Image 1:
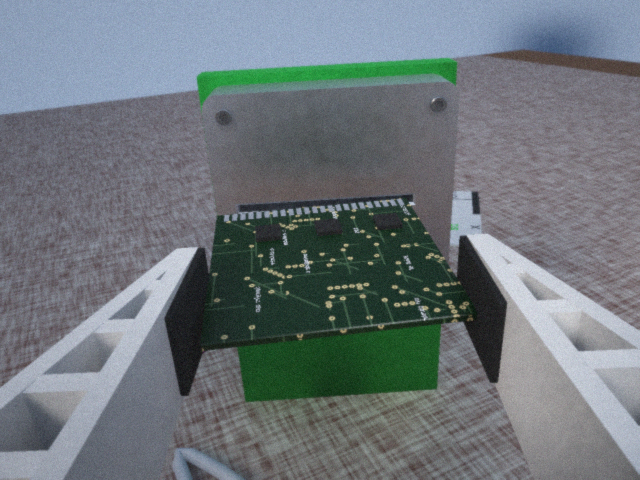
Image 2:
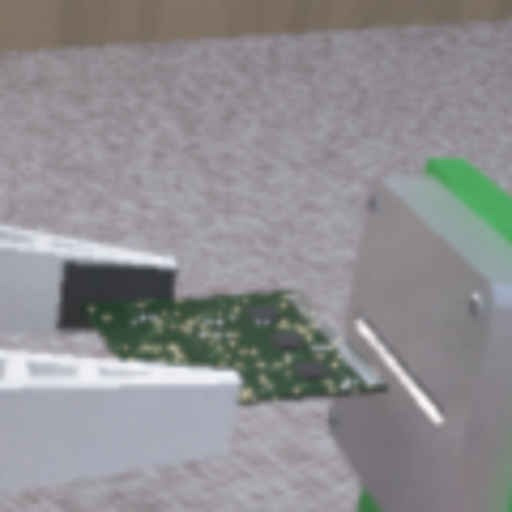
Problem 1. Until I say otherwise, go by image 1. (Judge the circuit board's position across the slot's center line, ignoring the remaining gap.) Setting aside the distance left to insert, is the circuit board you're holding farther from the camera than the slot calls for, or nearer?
Nearer
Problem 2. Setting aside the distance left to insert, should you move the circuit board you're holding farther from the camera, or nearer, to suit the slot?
Farther
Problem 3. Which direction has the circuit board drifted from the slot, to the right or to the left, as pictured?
It has drifted to the left.
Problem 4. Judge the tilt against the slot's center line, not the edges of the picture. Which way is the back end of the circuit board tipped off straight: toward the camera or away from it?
The back end is tipped away from the camera.
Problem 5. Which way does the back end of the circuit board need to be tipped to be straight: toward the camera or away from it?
The back end needs to be tipped toward the camera.
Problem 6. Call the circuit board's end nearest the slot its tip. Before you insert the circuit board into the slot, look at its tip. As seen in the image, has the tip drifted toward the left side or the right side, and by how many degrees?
The left side, 4 degrees
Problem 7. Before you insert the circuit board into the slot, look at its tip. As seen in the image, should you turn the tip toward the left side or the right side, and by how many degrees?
The right side, 4 degrees
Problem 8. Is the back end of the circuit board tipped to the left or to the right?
right
